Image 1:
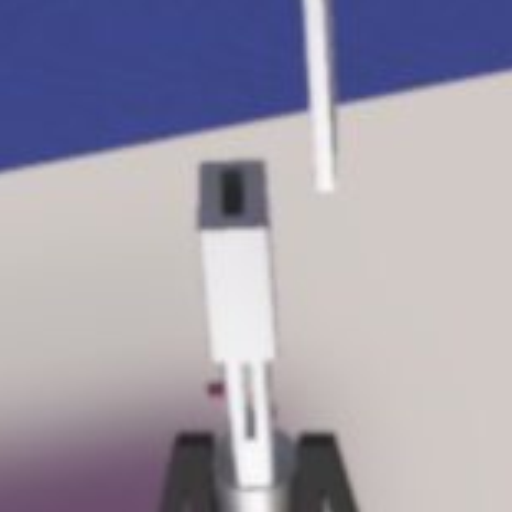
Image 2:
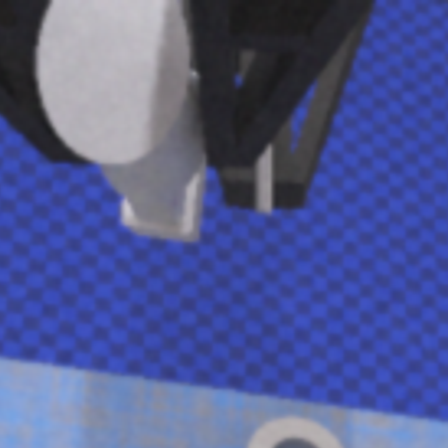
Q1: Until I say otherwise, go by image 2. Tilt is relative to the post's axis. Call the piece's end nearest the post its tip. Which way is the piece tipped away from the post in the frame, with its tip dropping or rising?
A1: dropping
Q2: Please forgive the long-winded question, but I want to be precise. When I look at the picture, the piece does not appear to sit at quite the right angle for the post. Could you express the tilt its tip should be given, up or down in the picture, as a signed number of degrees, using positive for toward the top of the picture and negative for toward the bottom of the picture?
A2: +7°
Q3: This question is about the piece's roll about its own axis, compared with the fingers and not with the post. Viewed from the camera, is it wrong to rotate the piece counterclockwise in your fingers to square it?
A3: No
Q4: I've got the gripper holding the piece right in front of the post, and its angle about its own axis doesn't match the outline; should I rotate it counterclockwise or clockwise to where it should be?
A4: Rotate it 6° counterclockwise.
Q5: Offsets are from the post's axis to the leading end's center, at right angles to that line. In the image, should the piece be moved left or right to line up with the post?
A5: Right
